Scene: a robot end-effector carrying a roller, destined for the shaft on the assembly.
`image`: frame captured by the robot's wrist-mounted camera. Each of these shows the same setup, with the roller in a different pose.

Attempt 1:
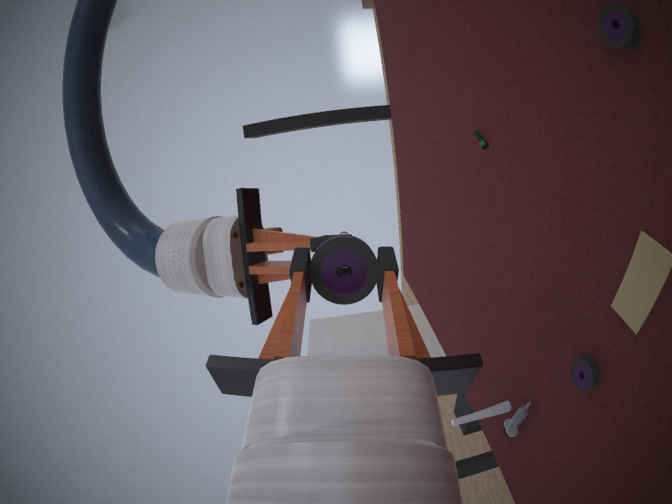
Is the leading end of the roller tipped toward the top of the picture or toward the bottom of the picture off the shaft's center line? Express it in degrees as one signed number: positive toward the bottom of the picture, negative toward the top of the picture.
0
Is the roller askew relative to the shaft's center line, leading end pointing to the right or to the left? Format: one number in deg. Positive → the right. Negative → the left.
0
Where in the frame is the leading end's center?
[344, 266]
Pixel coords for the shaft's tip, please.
[344, 261]
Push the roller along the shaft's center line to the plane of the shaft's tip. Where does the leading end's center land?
[344, 266]

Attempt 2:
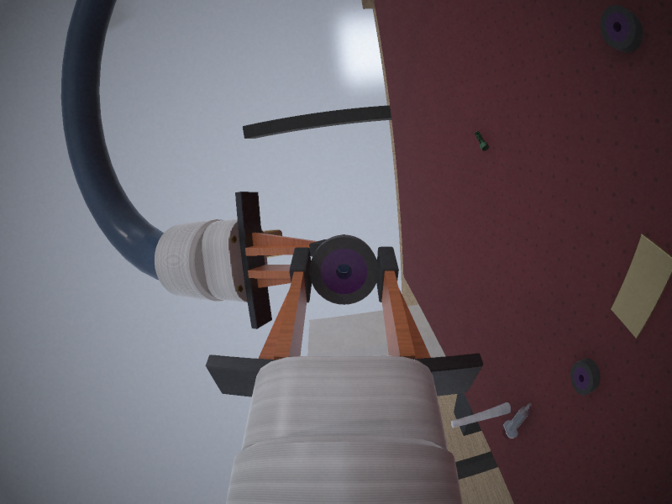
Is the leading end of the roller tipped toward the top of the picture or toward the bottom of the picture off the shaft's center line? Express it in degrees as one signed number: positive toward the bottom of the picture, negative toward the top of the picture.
0
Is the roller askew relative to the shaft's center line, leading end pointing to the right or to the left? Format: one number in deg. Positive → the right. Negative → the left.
0
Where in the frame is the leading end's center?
[344, 266]
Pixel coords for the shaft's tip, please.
[344, 266]
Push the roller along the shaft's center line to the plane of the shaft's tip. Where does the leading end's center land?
[344, 266]

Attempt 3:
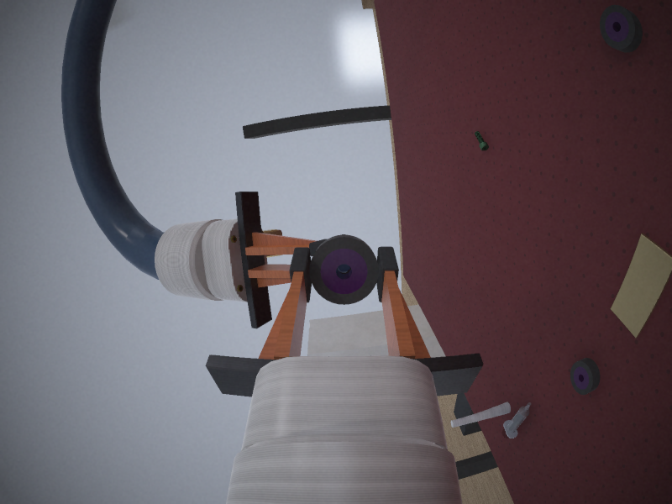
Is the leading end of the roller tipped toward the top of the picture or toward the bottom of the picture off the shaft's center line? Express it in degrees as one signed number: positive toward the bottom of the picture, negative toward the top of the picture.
0
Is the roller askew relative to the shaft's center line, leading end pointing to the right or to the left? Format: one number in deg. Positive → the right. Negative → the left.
0
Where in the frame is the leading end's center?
[344, 266]
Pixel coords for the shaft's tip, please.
[343, 266]
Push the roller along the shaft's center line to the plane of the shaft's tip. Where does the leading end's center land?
[344, 266]

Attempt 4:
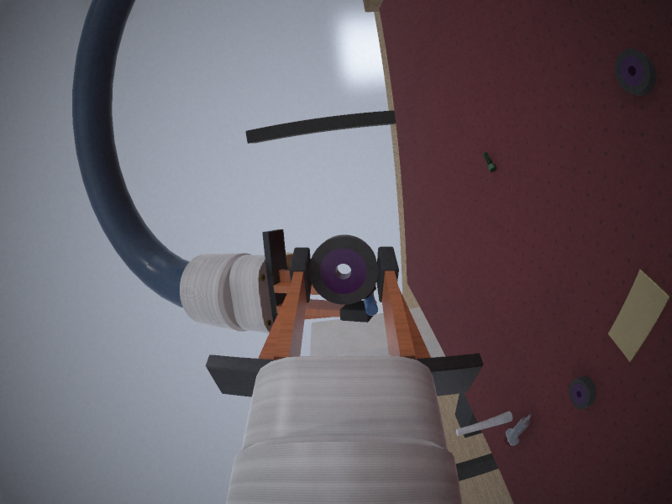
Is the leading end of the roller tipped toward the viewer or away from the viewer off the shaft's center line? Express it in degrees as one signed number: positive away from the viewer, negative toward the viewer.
1
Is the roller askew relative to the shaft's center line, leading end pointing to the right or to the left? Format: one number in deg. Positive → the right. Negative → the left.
4
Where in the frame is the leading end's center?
[344, 266]
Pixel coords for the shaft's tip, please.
[372, 310]
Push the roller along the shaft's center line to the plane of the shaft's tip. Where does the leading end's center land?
[344, 263]

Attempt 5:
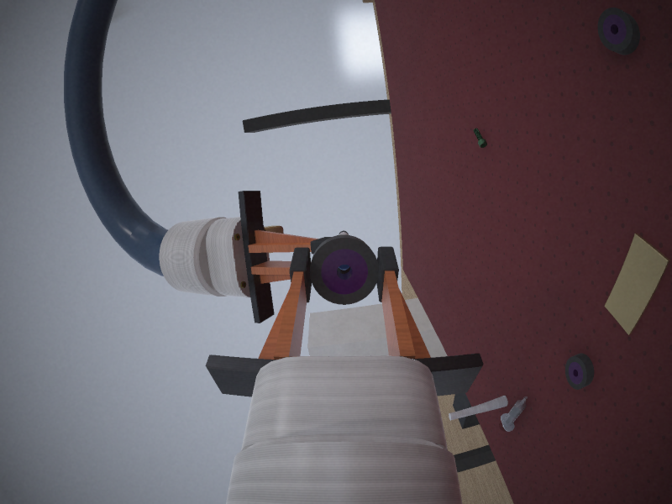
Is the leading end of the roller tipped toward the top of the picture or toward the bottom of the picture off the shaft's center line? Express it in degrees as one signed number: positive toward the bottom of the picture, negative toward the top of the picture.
0
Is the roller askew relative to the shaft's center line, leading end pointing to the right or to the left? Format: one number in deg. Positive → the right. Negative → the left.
-3
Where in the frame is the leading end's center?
[343, 266]
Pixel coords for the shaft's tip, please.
[343, 263]
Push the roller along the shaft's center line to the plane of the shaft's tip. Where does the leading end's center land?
[343, 263]
